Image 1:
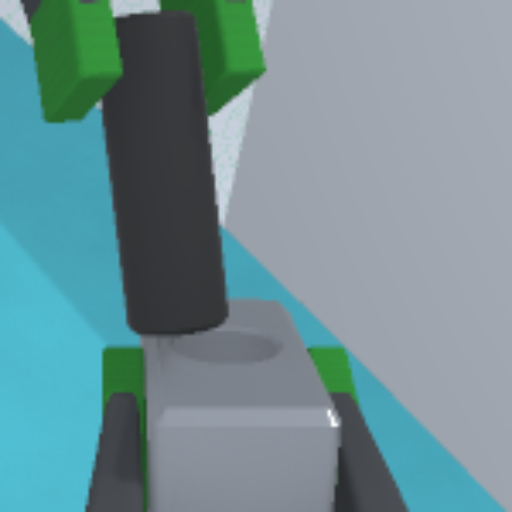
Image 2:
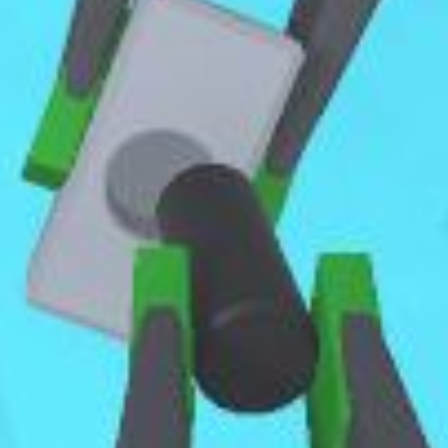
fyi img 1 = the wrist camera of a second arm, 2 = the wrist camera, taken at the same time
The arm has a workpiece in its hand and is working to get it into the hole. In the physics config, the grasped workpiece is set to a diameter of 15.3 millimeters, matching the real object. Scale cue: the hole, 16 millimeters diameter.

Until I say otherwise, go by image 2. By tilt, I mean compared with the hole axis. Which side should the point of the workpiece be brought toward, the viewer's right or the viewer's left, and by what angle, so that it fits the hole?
The viewer's right, 3°
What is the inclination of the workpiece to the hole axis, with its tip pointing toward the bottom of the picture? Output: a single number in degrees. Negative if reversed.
-10
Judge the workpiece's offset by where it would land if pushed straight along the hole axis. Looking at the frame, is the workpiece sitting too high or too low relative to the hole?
Too low
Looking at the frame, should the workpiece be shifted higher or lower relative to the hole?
Higher
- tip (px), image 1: (178, 326)
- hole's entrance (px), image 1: (226, 344)
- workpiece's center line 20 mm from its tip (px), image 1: (163, 193)
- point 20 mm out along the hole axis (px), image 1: (230, 214)
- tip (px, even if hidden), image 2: (207, 210)
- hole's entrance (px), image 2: (161, 187)
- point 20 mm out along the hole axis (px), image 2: (167, 216)
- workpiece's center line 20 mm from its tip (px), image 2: (227, 268)
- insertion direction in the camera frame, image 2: [0.00, -0.24, 0.97]
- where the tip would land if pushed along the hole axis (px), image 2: (206, 206)
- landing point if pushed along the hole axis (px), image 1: (178, 343)
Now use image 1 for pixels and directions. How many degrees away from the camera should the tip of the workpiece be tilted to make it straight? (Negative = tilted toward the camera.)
8°
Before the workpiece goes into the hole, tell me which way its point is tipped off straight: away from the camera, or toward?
Toward
